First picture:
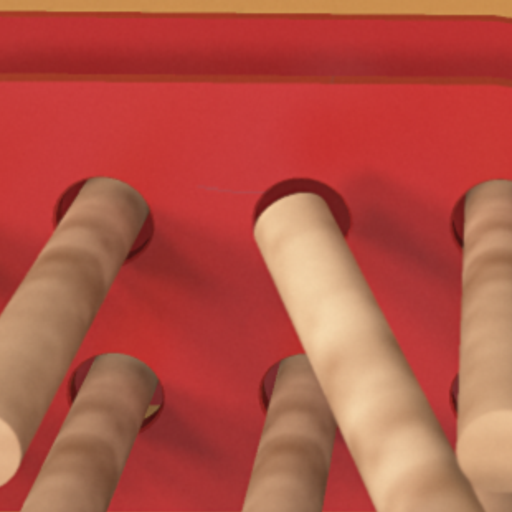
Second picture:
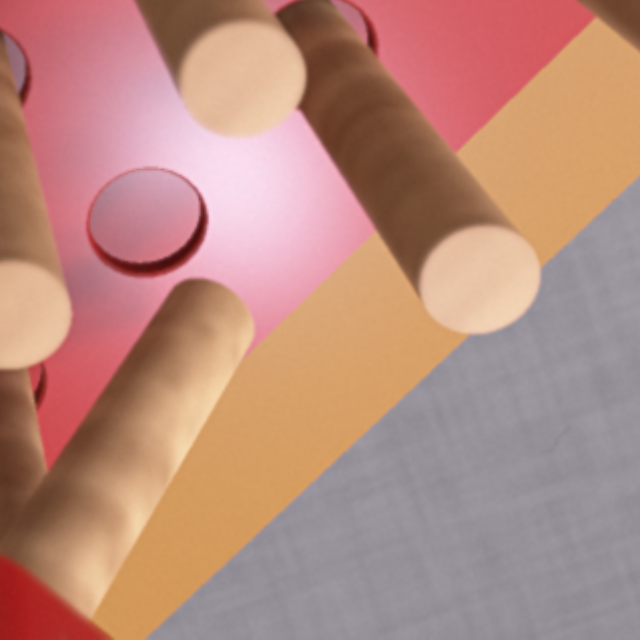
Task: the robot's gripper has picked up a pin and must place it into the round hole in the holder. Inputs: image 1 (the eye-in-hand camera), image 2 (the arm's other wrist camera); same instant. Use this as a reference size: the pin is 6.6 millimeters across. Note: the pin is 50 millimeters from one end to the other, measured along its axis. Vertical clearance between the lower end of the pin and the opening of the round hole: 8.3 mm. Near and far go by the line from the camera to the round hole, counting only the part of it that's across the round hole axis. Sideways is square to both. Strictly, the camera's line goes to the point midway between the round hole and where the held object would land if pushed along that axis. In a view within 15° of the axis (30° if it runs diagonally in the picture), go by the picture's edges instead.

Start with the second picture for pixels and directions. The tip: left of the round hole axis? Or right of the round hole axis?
right
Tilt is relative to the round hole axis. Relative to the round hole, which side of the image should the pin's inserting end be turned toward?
Left
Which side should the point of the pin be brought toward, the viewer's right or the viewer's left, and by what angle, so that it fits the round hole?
The viewer's left, 33°
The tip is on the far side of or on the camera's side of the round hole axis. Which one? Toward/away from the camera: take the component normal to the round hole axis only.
far side
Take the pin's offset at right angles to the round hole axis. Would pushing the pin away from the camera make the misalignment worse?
Yes
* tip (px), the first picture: (291, 222)
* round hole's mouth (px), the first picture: (302, 223)
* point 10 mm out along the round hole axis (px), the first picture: (286, 279)
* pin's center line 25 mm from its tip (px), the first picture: (406, 461)
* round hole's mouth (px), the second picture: (147, 223)
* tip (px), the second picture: (209, 317)
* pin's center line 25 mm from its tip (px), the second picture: (61, 552)
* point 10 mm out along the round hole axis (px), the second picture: (172, 291)
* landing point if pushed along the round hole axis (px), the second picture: (187, 259)
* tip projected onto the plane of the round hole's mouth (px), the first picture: (304, 179)
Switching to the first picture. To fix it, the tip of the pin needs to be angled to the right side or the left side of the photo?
It needs to be angled to the right side.
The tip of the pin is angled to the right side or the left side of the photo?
It is angled to the left side.
